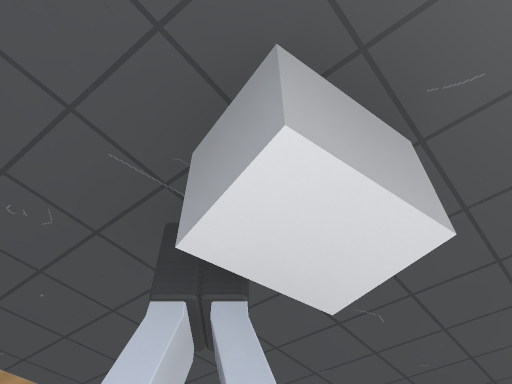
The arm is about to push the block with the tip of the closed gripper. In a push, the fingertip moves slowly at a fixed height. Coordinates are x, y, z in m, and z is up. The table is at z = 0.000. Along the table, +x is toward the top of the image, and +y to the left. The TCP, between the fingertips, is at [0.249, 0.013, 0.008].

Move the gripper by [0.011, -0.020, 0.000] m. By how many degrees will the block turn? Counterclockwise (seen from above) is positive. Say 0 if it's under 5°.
33

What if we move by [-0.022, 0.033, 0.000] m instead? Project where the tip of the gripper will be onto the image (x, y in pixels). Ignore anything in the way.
[90, 305]
